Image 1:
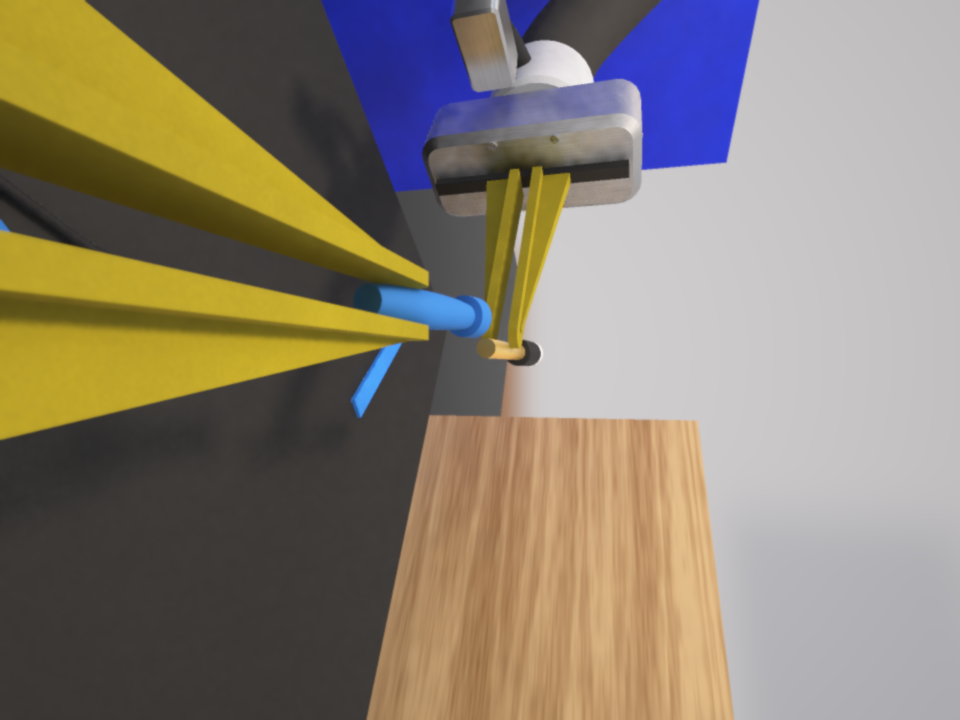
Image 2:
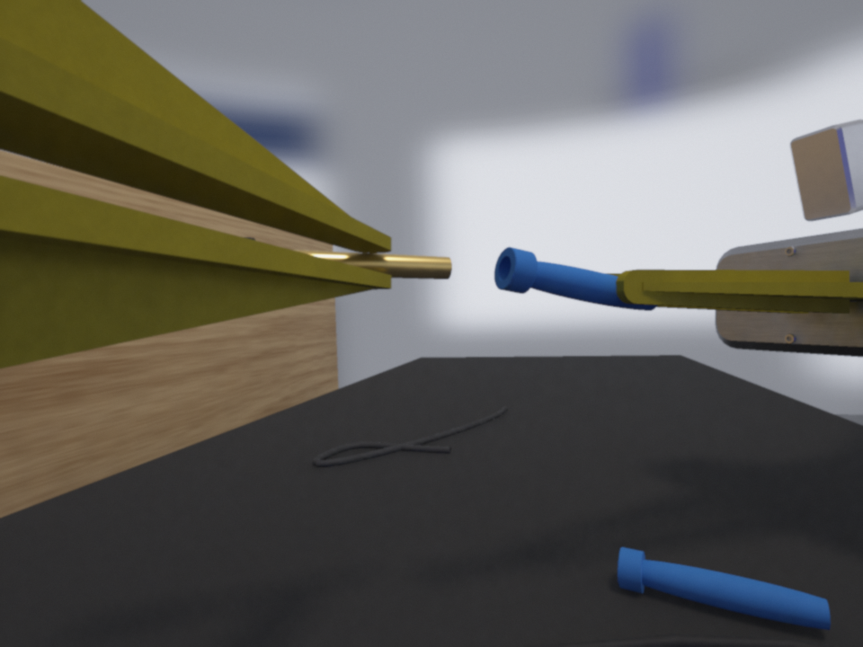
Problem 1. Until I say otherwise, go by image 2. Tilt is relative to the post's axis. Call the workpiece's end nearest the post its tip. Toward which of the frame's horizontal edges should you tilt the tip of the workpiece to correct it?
Toward the bottom edge
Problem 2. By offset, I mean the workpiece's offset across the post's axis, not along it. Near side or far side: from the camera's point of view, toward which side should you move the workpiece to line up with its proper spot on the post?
Far side
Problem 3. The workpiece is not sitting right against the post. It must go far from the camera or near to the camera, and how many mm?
Far from the camera, by 10.6 mm.
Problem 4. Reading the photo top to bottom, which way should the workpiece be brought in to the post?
Toward the bottom
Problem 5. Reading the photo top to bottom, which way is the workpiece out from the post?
Toward the top
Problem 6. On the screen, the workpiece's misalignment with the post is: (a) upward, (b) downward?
(a) upward
